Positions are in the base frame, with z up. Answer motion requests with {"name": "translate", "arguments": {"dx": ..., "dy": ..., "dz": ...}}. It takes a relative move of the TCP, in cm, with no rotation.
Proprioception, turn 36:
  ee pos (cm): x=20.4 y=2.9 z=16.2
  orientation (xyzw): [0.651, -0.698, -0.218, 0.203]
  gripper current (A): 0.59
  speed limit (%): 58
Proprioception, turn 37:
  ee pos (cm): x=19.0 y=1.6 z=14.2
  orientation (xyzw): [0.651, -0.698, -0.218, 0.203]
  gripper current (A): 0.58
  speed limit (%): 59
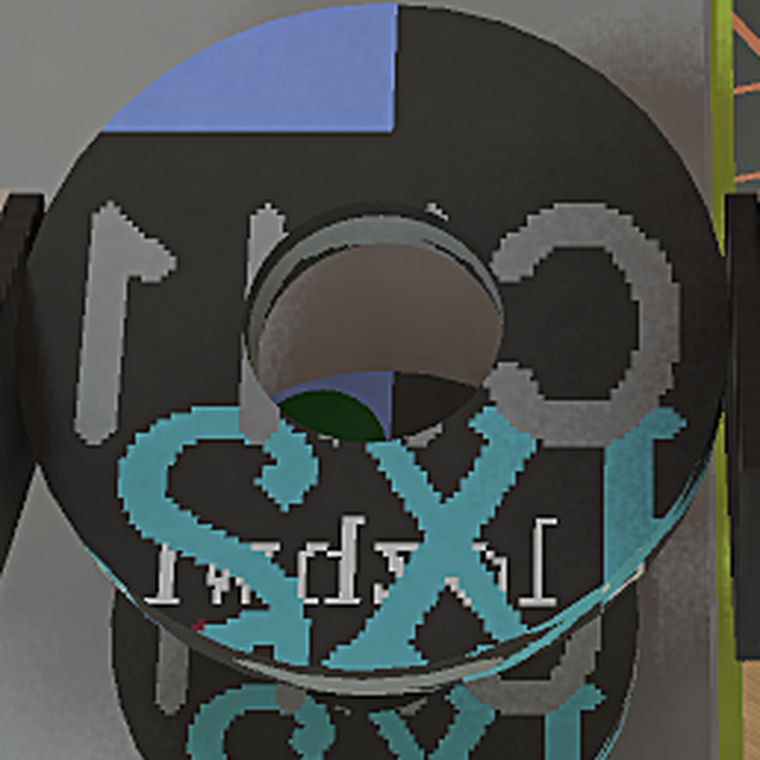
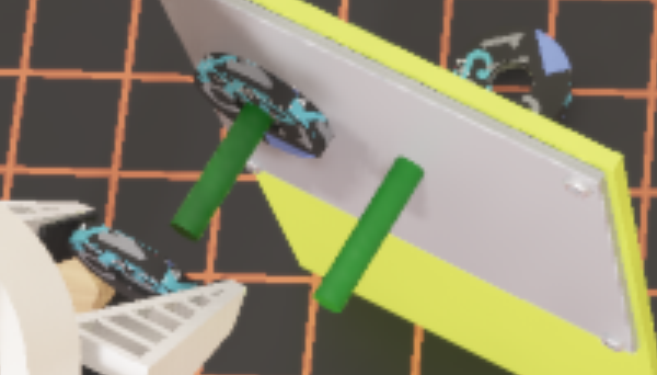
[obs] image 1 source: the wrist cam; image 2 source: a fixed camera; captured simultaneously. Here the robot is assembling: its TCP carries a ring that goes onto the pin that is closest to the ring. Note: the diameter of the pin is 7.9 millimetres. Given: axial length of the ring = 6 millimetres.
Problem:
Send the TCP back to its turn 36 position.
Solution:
{"name": "translate", "arguments": {"dx": 1.4, "dy": 1.3, "dz": 2.0}}
